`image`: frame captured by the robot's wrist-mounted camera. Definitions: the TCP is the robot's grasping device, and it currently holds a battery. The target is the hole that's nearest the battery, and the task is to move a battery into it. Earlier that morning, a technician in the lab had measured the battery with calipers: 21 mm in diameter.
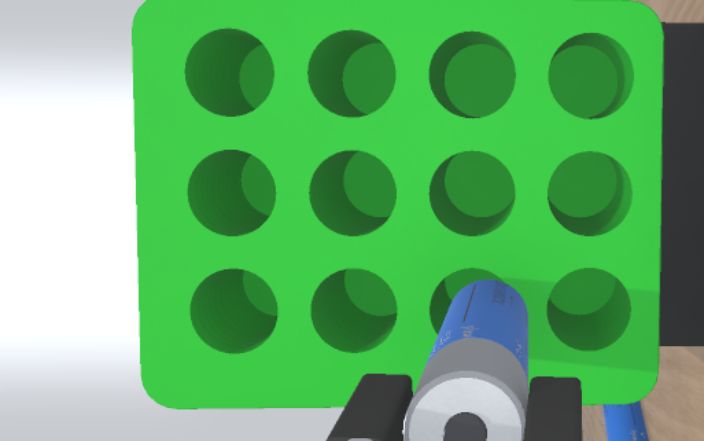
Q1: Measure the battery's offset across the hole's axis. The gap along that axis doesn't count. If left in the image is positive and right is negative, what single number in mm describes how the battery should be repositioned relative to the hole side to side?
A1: +4.6 mm
